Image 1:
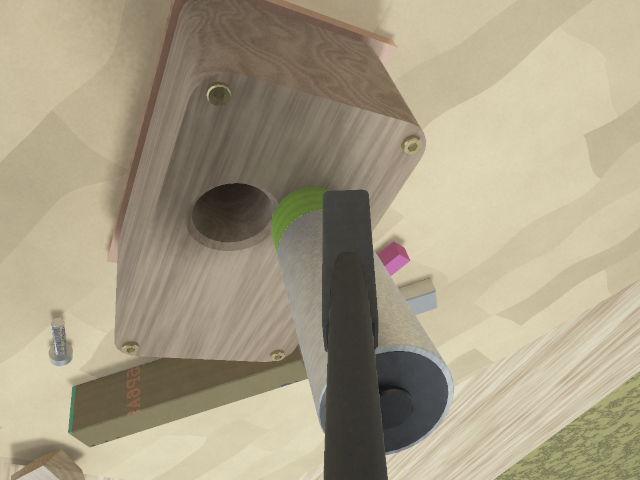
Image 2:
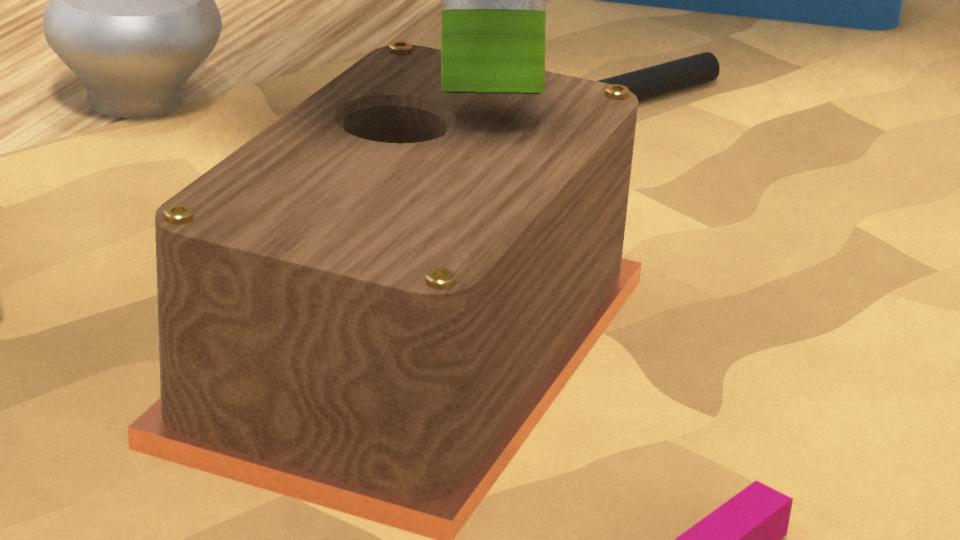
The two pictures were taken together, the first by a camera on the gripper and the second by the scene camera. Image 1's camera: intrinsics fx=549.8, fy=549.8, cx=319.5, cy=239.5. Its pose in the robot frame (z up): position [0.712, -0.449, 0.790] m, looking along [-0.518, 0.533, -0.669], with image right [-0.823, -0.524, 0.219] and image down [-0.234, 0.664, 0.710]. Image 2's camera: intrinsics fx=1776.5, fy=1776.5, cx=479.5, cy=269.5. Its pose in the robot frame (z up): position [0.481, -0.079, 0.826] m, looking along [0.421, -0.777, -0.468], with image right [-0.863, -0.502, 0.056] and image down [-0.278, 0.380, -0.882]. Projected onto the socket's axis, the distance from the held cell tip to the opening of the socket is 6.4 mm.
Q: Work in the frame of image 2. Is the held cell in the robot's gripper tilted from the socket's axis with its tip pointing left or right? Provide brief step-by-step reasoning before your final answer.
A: Tip at (492, 93)
10 mm back along its center line: (493, 43)
If it were straight, that would be at (495, 46)
The difference has a component of 2.1 px left
At about 4.99 px/mm, that's 2.1 / 4.99 = 0.4 mm
Its back end leans asin(0.4 / 10) = 2° that way, so its tip points right
So: Right

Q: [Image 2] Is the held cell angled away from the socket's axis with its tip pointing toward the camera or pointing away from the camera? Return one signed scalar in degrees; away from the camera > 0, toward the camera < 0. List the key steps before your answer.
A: If it were straight, the held cell would be seen about 68° from end-on
It's seen about 90° from end-on
Its back end leans 90 - 68 = 22° away from the camera, so its tip points toward the camera
So: -22

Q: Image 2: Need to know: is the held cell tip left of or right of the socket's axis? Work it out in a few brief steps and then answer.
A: Tip at (492, 93), socket at (395, 118)
Gap along the axis ≈ 6.4 mm
Pushed straight in, it lands at (490, 122)
Its miss has a component of 95.6 px right
Scale that way ≈ 4.92 px/mm
Offset = 95.6 / 4.92 = 19.4 mm
So: Right

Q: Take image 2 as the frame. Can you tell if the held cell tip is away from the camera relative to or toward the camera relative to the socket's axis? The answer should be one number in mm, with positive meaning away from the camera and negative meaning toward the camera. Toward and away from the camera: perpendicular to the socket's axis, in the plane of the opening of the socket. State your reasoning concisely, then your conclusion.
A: Image 2: tip at (492, 93), socket at (395, 118)
Image 1: tip at (310, 224), socket at (233, 218)
Let g be the gap along the axis, d the offset away from image 2's camera, and s the offset to the right in image 2
s ≈ 19.4 mm
In image 2 it looks 5.9 mm out along the axis: 0.92 g + 0.39 d - 0.01 s = 5.9
In image 1 it looks 4.7 mm out along the axis: 0.69 g - 0.72 d + 0.03 s = 4.7
Solving: g = 6.4 mm, d = 0.4 mm
So: 0.4
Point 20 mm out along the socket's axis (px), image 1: (243, 275)
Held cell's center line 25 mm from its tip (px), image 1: (329, 267)
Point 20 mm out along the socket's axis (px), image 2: (398, 25)
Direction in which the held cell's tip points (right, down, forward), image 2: [-0.01, 0.99, 0.11]
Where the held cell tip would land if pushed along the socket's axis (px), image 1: (305, 208)

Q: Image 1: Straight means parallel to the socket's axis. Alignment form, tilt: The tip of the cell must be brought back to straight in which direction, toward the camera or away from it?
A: The tip must be brought back 22° toward the camera.
